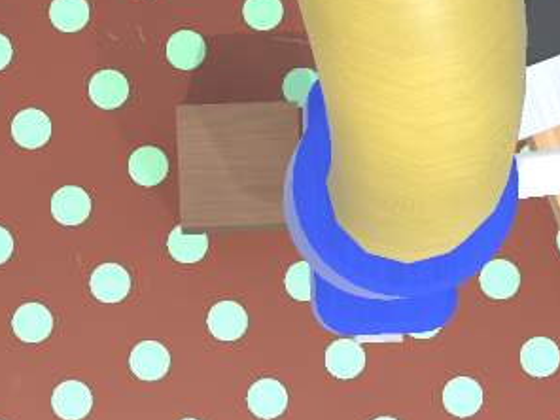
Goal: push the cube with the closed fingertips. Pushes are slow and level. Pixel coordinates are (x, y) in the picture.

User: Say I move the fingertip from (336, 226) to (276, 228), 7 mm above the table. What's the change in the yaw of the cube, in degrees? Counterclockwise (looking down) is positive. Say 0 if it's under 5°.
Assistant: -8
